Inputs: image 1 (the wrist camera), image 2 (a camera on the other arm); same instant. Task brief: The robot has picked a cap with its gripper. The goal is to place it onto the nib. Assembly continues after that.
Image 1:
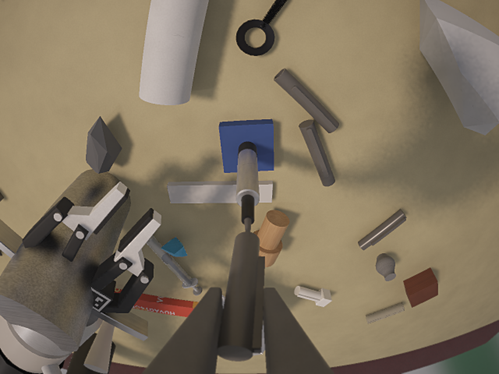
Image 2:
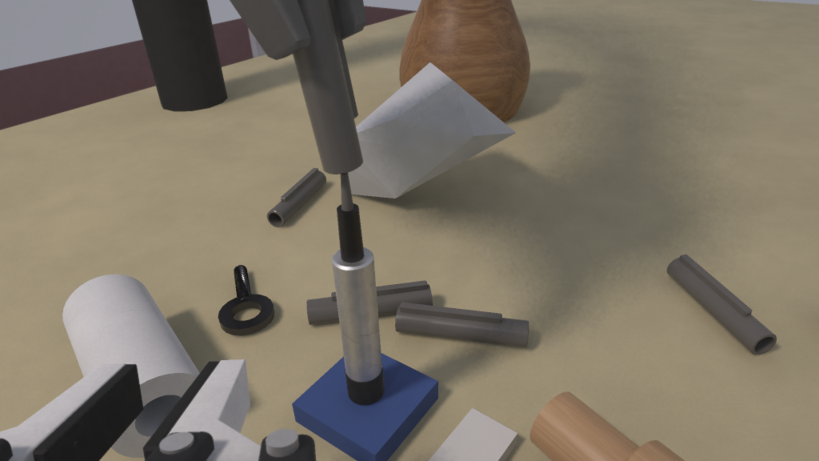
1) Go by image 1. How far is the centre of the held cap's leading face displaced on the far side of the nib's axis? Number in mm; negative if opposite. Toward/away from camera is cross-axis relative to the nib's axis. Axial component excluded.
0.2

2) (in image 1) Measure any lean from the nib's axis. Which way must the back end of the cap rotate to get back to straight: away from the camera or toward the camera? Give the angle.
Away from the camera, 6°

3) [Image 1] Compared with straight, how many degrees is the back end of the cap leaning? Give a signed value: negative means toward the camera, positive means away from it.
-6°

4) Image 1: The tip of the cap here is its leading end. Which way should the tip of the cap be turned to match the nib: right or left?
Left

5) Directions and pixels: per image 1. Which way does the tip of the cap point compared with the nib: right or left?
Right
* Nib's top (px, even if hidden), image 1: x=247, y=236
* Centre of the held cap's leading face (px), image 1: x=247, y=241
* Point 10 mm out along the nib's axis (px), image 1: x=248, y=255
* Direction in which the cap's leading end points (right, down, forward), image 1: [0.07, -0.49, 0.87]
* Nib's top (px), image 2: x=344, y=173
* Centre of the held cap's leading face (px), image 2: x=343, y=165
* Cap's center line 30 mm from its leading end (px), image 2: x=313, y=41
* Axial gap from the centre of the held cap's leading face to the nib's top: 2.2 mm
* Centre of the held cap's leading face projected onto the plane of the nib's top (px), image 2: x=344, y=173
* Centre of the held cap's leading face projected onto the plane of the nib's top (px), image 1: x=247, y=237
